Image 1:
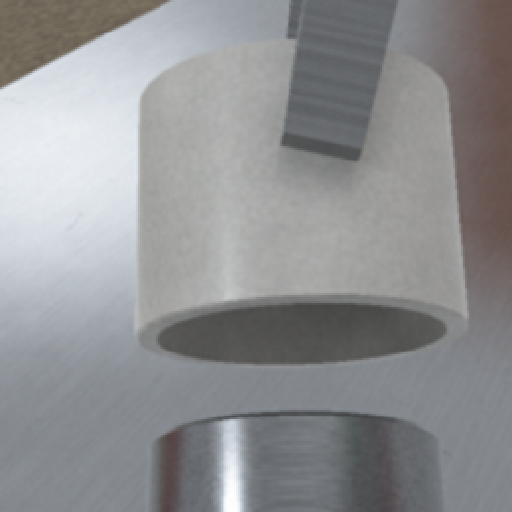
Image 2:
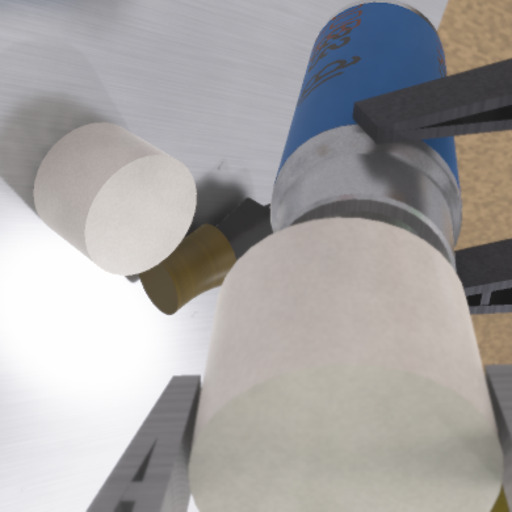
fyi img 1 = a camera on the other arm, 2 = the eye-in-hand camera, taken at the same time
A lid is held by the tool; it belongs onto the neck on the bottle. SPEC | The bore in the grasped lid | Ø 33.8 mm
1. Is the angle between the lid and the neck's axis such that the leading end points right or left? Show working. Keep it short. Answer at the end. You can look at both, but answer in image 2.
Leading end at [341, 320]
20 mm back along its center line: [344, 421]
If it were straight, that would be at [330, 418]
The difference has a component of 14.0 px right
At about 7.55 px/mm, that's 14.0 / 7.55 = 1.9 mm
Its back end leans asin(1.9 / 20) = 5° that way, so its leading end points left
Answer: Left
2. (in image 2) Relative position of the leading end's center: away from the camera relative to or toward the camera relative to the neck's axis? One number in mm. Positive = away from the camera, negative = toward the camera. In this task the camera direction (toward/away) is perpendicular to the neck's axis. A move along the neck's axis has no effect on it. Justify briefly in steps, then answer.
Image 2: leading end at [341, 320], neck at [360, 277]
Image 1: leading end at [302, 337], neck at [294, 444]
Let g be the gap along the axis, d the offset away from image 2's camera, and s the offset to the right in image 2
s ≈ -2.4 mm
In image 2 it looks 6.8 mm out along the axis: 0.6 g + 0.8 d + 0.01 s = 6.8
In image 1 it looks 12.1 mm out along the axis: 0.98 g + 0.21 s = 12.1
Solving: g = 12.9 mm, d = -1.1 mm
Answer: -1.1
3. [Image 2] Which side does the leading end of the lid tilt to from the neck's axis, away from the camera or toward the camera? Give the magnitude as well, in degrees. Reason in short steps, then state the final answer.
If it were straight, the lid would be seen about 40° from end-on
It's seen about 41° from end-on
Its back end leans 41 - 40 = 1° away from the camera, so its leading end points toward the camera
Answer: Toward, 1°
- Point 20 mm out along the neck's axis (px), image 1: [292, 273]
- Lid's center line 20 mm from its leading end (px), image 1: [296, 176]
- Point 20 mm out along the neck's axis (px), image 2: [353, 359]
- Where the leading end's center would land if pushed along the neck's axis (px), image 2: [346, 270]
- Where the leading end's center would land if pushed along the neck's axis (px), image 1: [304, 449]
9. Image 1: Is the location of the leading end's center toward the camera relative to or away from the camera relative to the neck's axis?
Away
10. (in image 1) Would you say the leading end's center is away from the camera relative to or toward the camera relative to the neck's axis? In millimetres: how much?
Away, 2.4 mm
